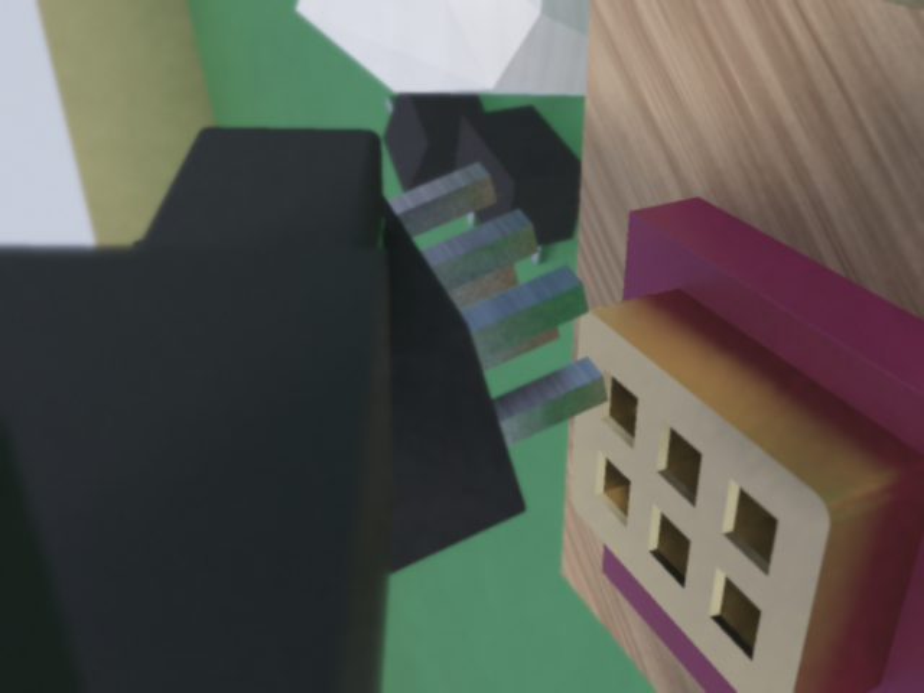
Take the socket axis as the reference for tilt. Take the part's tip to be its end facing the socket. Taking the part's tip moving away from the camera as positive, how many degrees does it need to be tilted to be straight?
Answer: 15°
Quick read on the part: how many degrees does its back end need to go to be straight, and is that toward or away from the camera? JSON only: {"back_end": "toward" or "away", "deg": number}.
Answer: {"back_end": "toward", "deg": 15}
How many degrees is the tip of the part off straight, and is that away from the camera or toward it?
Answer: 15°, toward the camera
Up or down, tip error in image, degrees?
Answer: Up 8°
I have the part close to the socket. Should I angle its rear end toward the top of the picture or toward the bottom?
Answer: Top
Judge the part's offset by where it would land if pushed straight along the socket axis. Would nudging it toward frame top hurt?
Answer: Yes
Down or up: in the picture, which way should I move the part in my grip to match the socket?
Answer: down
